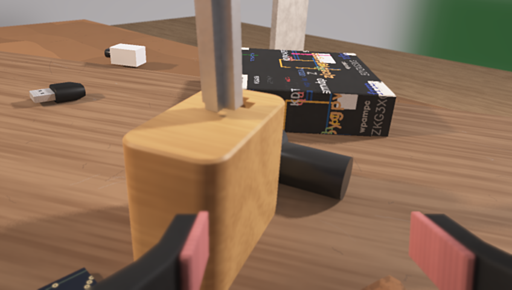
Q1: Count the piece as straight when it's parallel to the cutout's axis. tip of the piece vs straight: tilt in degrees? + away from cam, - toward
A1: +5.4°
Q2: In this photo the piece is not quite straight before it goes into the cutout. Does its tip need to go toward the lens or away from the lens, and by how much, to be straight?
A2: Toward the lens, 5.4°
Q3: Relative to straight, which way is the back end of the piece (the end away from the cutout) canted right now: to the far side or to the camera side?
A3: Camera side
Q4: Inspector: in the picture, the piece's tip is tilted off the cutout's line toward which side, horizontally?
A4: Right
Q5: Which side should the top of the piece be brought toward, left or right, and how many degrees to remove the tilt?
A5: Right, 3.7°
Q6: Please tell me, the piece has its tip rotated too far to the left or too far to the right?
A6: Too far to the right.
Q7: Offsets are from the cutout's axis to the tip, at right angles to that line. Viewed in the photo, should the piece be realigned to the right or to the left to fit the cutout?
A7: Right
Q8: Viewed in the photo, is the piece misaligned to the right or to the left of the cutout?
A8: Left
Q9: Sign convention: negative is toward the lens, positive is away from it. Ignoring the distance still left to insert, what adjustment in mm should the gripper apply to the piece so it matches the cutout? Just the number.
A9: 9.6
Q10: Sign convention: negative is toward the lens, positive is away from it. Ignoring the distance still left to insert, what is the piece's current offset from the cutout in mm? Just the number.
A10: -9.6
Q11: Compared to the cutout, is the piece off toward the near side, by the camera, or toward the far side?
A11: Toward the near side, 9.6 mm.
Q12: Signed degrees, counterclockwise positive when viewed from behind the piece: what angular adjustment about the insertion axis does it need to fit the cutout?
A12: +7.7
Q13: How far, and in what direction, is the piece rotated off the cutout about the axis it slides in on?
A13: 7.7 degrees clockwise
